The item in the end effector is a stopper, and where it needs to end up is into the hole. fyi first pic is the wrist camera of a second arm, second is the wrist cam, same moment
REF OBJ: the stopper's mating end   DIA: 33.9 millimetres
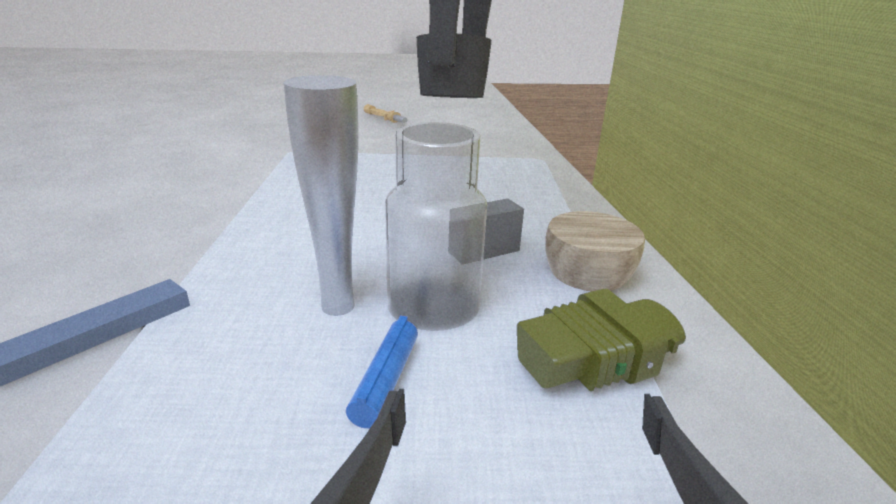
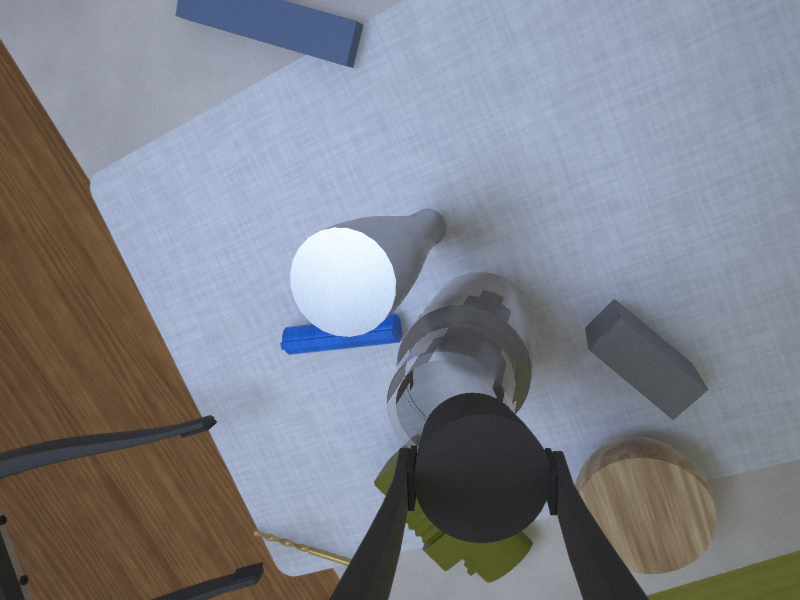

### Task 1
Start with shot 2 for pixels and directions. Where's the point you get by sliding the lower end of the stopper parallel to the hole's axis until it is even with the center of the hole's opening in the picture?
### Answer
(478, 418)
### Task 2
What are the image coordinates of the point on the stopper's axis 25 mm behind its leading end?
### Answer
(481, 477)
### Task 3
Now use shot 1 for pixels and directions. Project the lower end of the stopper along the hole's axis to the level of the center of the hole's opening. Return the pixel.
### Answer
(450, 128)
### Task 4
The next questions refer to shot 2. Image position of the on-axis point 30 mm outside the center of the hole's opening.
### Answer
(428, 453)
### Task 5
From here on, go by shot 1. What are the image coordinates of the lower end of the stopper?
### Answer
(451, 96)
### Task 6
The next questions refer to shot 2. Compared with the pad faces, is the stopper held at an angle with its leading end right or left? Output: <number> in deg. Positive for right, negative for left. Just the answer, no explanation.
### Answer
-5
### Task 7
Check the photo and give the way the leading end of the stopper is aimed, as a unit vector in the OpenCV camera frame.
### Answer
[0.01, -0.16, 0.99]
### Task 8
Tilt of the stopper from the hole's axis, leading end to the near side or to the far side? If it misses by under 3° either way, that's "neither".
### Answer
Far side
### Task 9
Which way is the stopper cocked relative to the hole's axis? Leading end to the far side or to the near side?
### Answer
Far side
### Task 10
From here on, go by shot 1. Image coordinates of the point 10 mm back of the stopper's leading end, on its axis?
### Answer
(452, 74)
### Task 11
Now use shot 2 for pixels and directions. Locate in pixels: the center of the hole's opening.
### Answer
(446, 409)
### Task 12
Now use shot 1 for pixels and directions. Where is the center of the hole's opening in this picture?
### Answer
(438, 133)
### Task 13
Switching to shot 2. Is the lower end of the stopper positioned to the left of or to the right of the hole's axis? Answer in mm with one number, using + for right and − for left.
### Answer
10.8
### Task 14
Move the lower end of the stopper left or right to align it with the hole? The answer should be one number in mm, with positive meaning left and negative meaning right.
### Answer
10.8
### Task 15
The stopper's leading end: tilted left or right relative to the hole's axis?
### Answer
Left
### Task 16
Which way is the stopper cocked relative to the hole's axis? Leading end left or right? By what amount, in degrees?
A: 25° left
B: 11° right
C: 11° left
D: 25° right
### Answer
C
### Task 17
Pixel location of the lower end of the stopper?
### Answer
(471, 441)
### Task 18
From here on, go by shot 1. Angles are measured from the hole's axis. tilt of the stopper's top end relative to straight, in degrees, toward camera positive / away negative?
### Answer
-15°
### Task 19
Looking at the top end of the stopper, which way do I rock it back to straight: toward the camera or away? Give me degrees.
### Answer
Toward the camera, 15°
